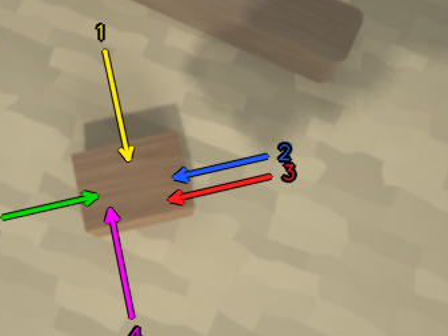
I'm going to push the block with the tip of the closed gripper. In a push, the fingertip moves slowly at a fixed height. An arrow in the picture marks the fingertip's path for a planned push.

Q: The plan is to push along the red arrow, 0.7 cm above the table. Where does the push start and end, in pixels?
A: From [270, 176] to [170, 199]

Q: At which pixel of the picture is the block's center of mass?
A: [135, 186]

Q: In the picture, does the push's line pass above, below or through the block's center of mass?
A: Below it

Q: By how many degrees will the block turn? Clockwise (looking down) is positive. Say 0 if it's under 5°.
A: 19
